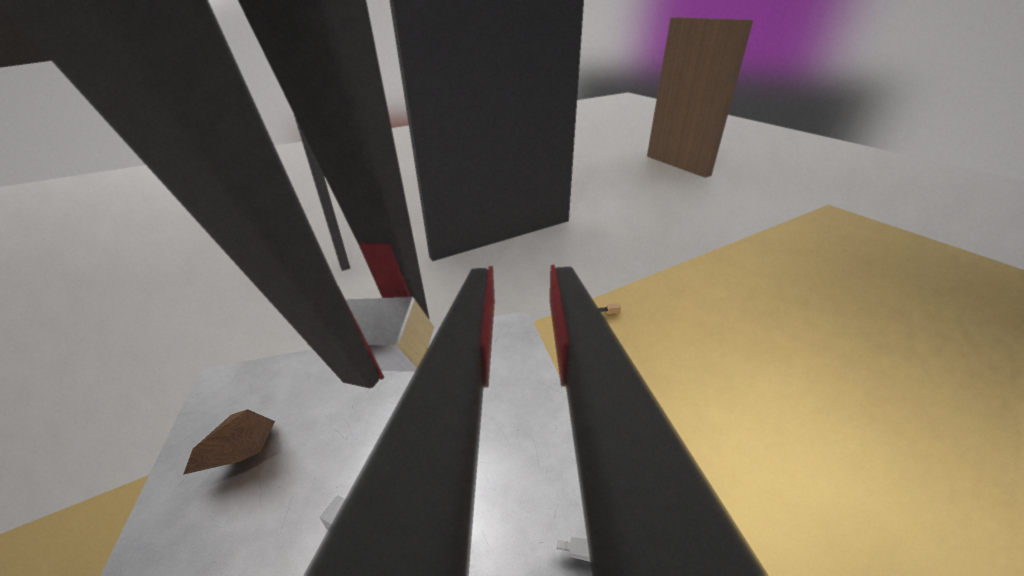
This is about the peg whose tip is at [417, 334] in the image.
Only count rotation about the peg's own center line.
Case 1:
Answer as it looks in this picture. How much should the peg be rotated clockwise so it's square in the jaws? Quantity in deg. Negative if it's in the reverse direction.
18
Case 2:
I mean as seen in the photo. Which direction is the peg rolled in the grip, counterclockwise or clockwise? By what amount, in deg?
18° counterclockwise
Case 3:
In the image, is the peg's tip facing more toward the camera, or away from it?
Toward
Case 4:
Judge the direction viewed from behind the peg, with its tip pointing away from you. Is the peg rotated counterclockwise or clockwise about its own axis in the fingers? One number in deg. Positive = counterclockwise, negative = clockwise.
-18
